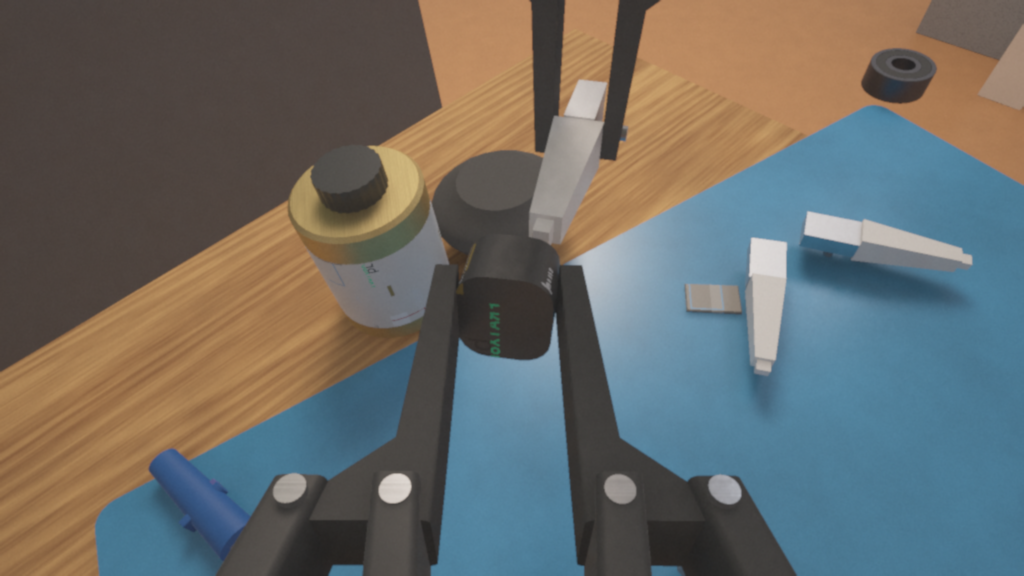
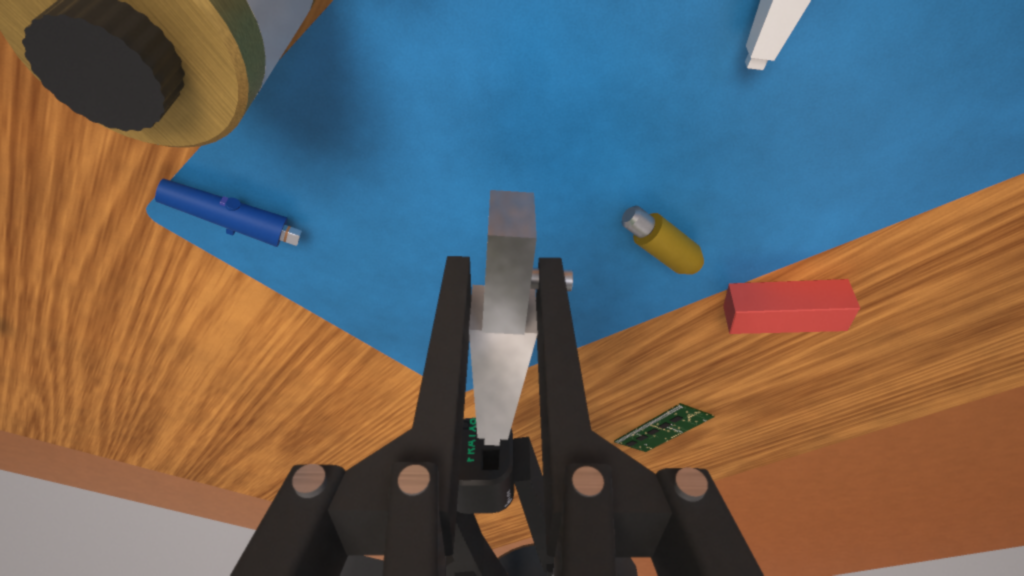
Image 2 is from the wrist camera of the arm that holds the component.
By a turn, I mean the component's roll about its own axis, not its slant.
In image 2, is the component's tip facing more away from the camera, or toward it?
away
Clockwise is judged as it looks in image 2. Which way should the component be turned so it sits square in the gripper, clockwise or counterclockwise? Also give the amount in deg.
0°
